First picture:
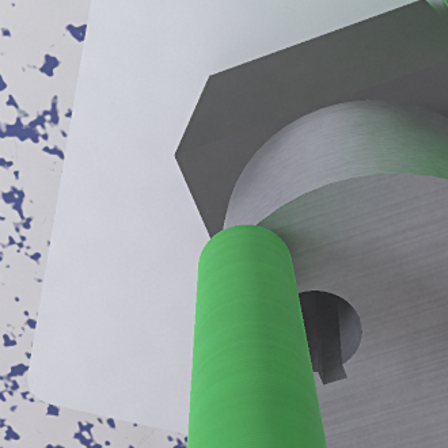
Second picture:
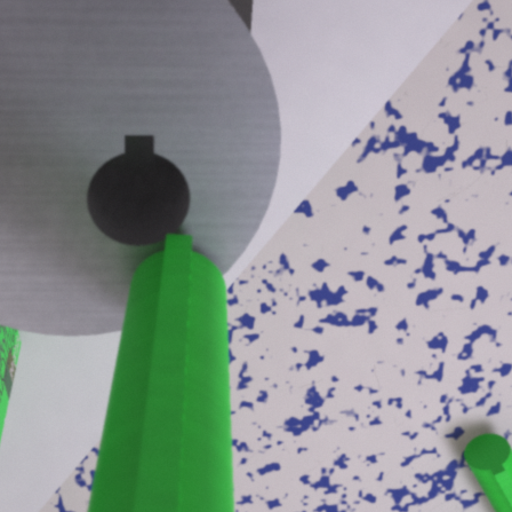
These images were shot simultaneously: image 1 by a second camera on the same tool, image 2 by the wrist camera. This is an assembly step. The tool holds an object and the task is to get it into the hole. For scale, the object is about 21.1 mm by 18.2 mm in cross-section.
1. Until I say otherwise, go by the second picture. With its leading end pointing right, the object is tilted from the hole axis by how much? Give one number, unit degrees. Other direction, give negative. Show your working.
Leading end at [178, 292]
50 mm back along its center line: [163, 484]
If it were straight, that would be at [201, 489]
The difference has a component of 37.7 px left
At about 7.66 px/mm, that's 37.7 / 7.66 = 4.9 mm
Its rear end leans asin(4.9 / 50) = 6° that way, so its leading end points right
=> 6
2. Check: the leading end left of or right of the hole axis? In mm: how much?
Right, 5.9 mm
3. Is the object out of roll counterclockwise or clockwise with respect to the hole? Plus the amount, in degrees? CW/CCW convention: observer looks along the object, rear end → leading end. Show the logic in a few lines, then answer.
Across its leading end, its midline runs from [130, 290] to [226, 294]
Matched to the hole, that would run from [130, 289] to [226, 294]
So it's rolled about 1° counterclockwise
=> Counterclockwise, 1 deg
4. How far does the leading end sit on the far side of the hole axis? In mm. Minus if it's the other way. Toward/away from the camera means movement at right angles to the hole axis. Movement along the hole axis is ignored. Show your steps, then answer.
The second picture: leading end at [178, 292], hole at [138, 199]
The first picture: leading end at [245, 267], hole at [315, 332]
Let g be the gap along the axis, d the offset away from the second picture's camera, and s the offset to the right in the second picture
s ≈ 5.9 mm
In the second picture it looks 17.7 mm out along the axis: 0.41 g + 0.91 d - 0.05 s = 17.7
In the first picture it looks -12.2 mm out along the axis: 0.54 g - 0.77 d + 0.34 s = -12.2
Solving: g = 1.2 mm, d = 19.3 mm
=> 19.3
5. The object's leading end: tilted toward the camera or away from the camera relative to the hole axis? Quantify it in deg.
Away, 1 deg
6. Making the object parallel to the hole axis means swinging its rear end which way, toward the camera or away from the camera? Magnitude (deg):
Away, 1 deg
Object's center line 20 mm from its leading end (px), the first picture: [248, 322]
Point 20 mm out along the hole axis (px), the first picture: [317, 396]
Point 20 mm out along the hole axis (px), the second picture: [140, 251]
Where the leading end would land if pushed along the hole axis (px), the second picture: [177, 289]
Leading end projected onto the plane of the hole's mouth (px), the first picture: [245, 265]
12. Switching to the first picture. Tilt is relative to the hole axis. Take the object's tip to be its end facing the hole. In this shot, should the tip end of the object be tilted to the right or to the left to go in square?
It should be tilted to the right.
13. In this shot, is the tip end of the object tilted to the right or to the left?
It's tilted to the left.
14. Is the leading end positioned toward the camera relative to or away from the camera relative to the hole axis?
Toward
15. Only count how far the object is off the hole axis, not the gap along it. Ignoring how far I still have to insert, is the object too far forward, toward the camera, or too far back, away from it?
It's too far forward.
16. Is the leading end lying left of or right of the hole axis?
Left
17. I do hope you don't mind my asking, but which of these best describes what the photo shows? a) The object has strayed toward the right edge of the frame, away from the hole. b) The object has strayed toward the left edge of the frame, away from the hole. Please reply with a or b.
b
